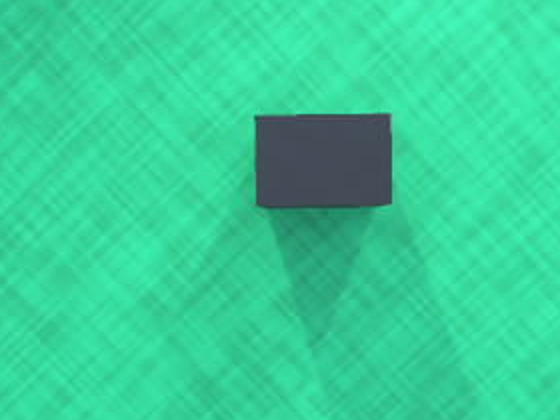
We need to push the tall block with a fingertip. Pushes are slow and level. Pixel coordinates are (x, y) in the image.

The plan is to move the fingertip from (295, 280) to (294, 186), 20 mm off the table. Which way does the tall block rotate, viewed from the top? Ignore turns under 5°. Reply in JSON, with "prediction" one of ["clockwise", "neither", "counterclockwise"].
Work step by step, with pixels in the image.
In the image, it goes mostly up.
The center of mass is at (321, 166).
The push's line passes left of the center of mass.
Pushing up, left of the center of mass, turns it clockwise.
Answer: {"prediction": "clockwise"}
